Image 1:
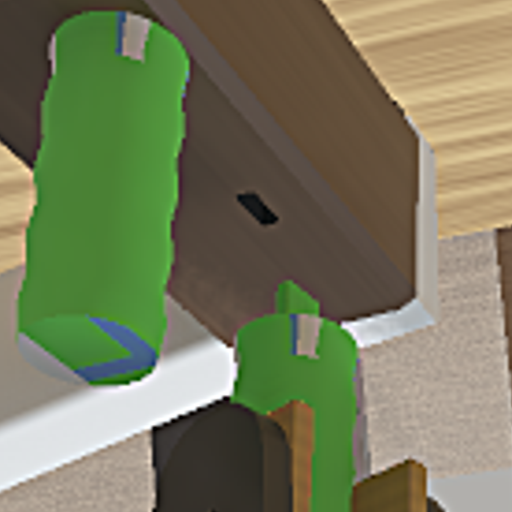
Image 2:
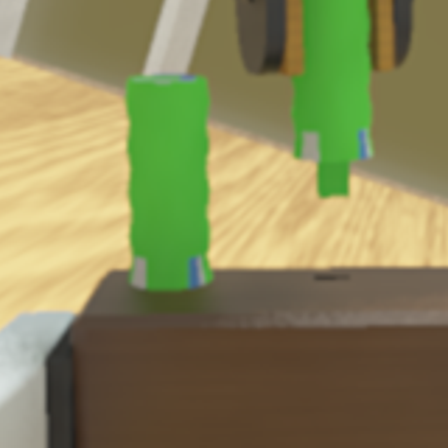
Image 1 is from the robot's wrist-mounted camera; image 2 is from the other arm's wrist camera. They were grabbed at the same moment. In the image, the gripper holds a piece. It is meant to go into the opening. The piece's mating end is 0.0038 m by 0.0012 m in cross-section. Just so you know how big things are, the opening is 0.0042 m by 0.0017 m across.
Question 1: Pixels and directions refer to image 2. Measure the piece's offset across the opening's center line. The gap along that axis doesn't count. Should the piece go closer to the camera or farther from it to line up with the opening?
Closer

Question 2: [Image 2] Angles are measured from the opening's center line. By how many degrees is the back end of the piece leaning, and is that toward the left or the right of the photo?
2°, toward the left.
